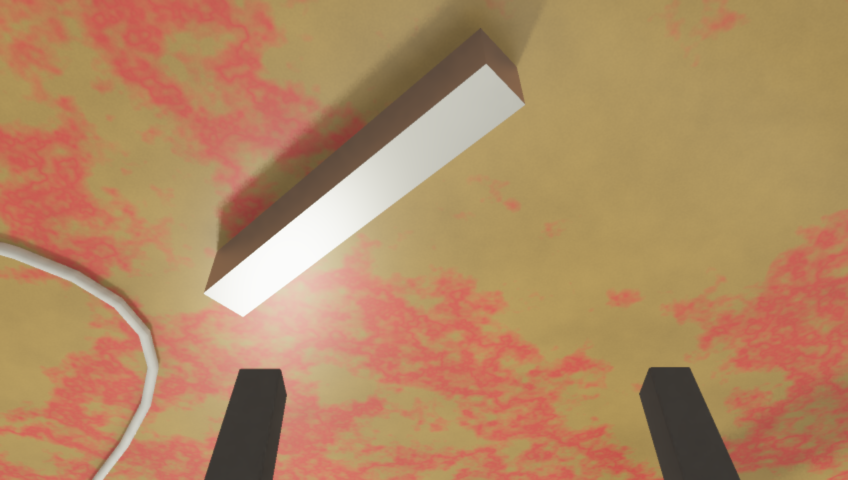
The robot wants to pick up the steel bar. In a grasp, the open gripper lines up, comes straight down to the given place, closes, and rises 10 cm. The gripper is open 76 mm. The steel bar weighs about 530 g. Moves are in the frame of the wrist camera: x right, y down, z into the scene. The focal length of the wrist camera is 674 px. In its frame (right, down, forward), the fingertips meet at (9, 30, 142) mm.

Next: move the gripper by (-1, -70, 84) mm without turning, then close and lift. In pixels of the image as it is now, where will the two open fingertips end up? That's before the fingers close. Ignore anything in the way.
(332, 119) and (558, 120)

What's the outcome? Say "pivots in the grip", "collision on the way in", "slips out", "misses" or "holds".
pivots in the grip

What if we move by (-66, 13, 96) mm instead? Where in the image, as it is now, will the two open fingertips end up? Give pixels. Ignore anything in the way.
(154, 363) and (370, 362)

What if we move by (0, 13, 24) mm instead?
(304, 413) and (612, 412)

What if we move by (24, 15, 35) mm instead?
(403, 411) and (691, 409)
